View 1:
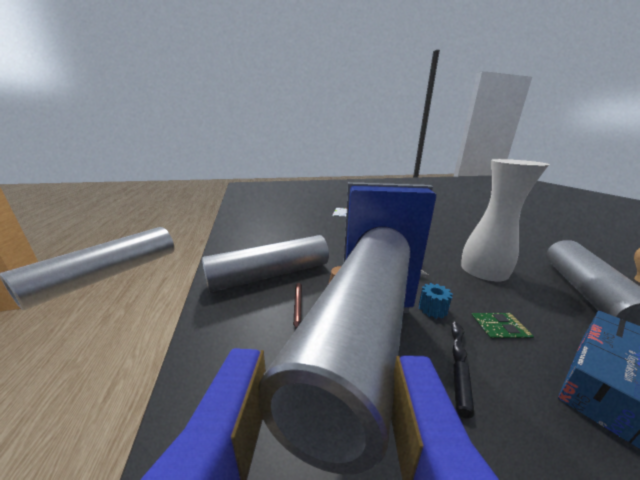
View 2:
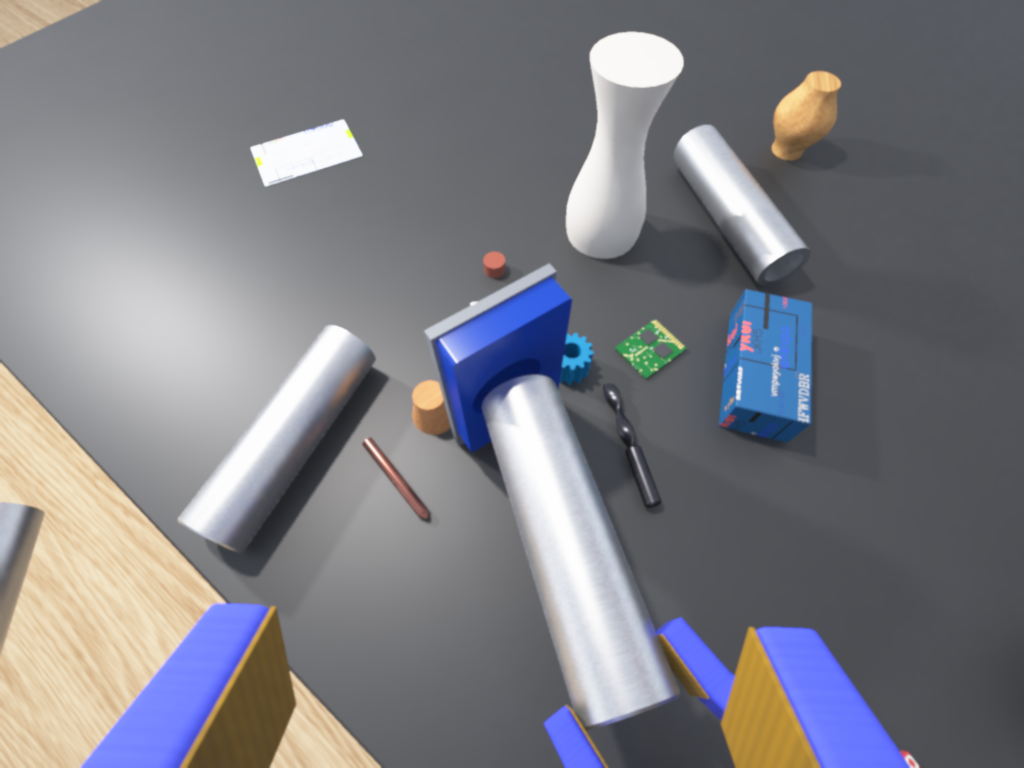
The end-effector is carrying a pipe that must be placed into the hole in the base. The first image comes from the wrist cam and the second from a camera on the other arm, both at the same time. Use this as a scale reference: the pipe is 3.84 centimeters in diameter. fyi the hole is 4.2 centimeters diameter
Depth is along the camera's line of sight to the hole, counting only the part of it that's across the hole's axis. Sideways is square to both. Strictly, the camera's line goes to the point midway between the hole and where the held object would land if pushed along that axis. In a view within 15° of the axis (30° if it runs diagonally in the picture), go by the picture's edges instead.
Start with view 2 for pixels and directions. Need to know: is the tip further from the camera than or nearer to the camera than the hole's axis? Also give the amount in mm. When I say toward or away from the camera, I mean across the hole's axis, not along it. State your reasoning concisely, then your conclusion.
View 2: tip at (519, 398), hole at (507, 387)
View 1: tip at (383, 251), hole at (380, 250)
Let g be the gap along the axis, d the offset away from view 2's camera, and s the offset to the right in view 2
s ≈ 1.4 mm
In view 2 it looks 8.1 mm out along the axis: 0.92 g + 0.39 d = 8.1
In view 1 it looks 1.4 mm out along the axis: 0.47 g + 0.88 d + 0.11 s = 1.4
Solving: g = 10.6 mm, d = -4.2 mm
Final answer: 4.2 mm nearer
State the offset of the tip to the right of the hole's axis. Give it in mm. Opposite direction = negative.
+1.4
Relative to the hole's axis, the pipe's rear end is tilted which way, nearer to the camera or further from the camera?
nearer
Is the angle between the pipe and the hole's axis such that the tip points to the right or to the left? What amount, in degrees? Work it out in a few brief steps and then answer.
Tip at (519, 398)
50 mm back along its center line: (551, 490)
If it were straight, that would be at (580, 479)
The difference has a component of 29.3 px to the left
At about 2.21 px/mm, that's 29.3 / 2.21 = 13.3 mm
Its rear end leans asin(13.3 / 50) = 15° that way, so its tip points to the right
Final answer: 15 deg right
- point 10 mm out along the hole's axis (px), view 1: (382, 256)
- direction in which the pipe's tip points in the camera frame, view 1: [0.32, -0.30, 0.90]
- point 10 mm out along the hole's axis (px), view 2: (518, 401)
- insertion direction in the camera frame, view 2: [-0.56, -0.73, 0.39]
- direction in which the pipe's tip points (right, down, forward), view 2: [-0.28, -0.80, 0.52]
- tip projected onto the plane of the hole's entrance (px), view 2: (507, 382)
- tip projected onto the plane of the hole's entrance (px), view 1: (381, 245)
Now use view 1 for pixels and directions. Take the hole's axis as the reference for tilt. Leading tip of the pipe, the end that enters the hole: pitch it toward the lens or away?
Toward the lens
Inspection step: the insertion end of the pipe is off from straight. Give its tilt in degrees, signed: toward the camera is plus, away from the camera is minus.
-12°
